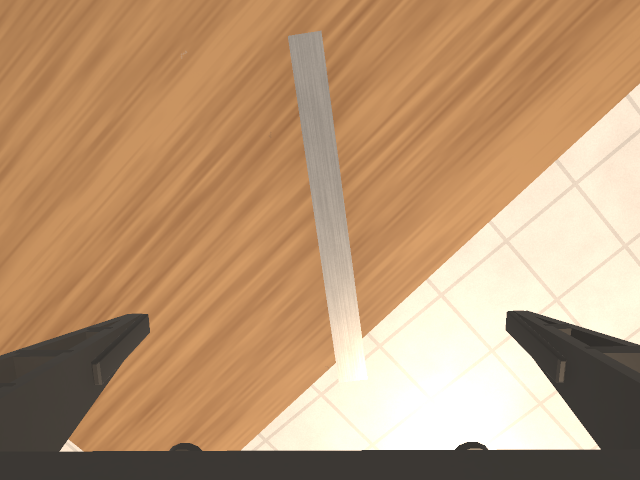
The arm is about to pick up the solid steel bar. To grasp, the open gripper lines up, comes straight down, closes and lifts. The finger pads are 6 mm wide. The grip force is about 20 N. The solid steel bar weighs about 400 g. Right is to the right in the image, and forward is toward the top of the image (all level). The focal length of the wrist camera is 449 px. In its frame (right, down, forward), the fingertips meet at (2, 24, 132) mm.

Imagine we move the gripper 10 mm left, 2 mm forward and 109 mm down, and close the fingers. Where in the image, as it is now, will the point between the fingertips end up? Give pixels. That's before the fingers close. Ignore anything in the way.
(307, 237)

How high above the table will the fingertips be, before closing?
12 mm

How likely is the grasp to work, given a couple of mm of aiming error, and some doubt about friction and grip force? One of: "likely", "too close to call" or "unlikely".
likely

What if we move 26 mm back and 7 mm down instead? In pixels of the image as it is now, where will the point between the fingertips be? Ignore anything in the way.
(326, 388)

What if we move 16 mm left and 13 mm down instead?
(277, 306)
